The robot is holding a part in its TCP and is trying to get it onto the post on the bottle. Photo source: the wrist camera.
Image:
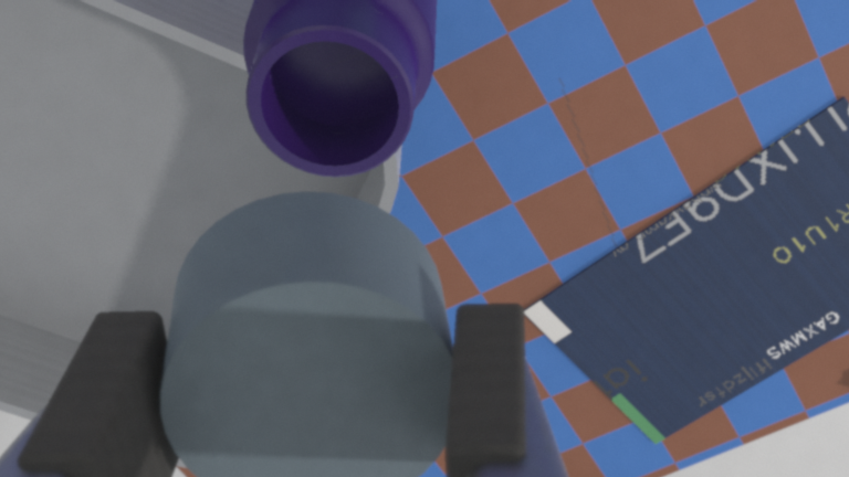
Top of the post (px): (330, 105)
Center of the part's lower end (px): (310, 306)
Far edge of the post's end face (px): (318, 174)
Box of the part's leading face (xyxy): [175, 190, 442, 410]
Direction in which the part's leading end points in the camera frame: [-0.14, -0.56, 0.81]
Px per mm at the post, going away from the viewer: 7.1
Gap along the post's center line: 46.2 mm
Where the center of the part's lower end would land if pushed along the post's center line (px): (346, 92)
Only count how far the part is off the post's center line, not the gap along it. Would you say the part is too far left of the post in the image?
No
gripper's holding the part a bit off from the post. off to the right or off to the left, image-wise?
to the right
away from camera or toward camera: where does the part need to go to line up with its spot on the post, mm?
away from camera, 2.3 mm
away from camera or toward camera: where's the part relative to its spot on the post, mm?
toward camera, 2.3 mm
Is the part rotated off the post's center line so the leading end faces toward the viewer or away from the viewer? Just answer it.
Away
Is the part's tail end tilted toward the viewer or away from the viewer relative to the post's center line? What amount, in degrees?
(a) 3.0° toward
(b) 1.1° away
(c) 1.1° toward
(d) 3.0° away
a
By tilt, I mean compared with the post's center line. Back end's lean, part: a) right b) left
a
